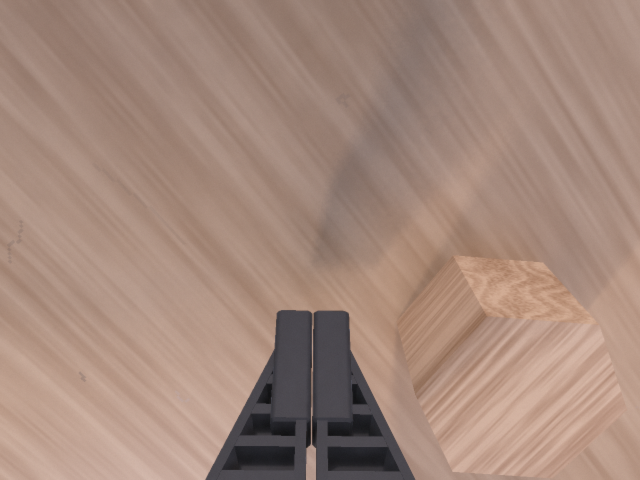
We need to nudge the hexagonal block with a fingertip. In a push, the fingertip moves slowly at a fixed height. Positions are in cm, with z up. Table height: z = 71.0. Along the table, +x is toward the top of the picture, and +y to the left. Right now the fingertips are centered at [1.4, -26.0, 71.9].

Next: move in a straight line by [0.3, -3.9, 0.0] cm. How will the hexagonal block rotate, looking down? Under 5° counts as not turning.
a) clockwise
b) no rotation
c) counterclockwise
a
